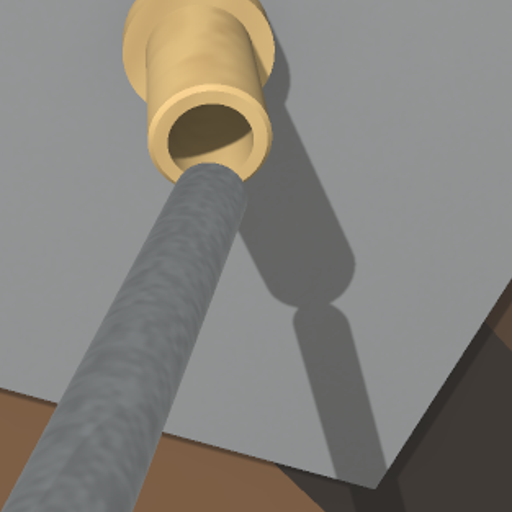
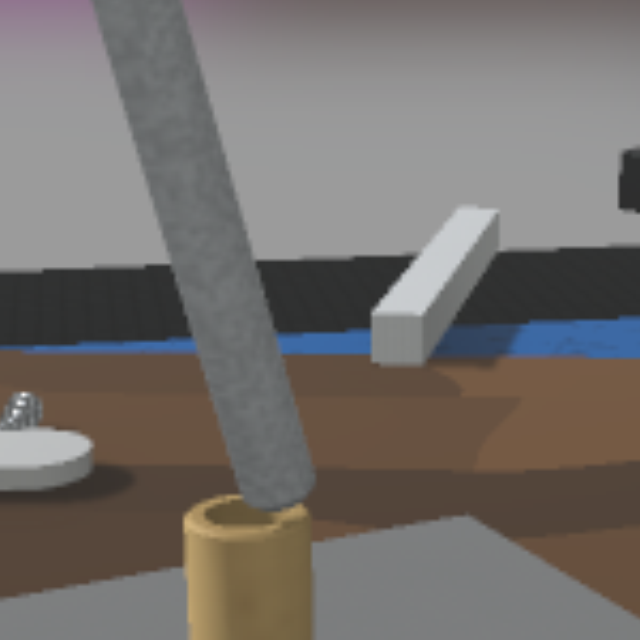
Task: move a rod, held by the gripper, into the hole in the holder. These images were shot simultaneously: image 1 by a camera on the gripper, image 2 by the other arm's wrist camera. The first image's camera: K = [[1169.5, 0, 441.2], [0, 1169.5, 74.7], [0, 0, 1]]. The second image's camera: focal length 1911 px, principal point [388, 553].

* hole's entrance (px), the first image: [211, 141]
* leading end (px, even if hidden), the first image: [213, 191]
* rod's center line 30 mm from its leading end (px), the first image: [110, 418]
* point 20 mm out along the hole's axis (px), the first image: [229, 287]
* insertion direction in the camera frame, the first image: [-0.23, -0.41, 0.88]
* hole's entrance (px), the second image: [247, 512]
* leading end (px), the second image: [282, 499]
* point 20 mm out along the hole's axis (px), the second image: [238, 251]
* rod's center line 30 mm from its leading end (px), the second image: [168, 111]
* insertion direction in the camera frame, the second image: [0.01, 0.94, 0.35]
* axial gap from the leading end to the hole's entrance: 2 mm
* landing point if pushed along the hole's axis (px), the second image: [283, 521]
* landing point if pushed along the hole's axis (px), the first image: [211, 180]

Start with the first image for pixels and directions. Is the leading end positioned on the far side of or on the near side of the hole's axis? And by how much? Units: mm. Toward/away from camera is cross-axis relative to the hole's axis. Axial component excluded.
far side, 3 mm

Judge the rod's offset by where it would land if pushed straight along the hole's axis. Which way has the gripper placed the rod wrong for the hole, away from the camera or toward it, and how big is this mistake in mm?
Away from the camera, 3 mm.

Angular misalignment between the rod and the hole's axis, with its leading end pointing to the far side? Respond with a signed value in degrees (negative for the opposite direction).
7

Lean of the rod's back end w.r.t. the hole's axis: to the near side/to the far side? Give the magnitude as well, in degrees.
near side, 7°

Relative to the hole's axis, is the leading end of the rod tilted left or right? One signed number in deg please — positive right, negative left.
13

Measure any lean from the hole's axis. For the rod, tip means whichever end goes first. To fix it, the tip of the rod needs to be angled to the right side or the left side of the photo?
It needs to be angled to the left side.
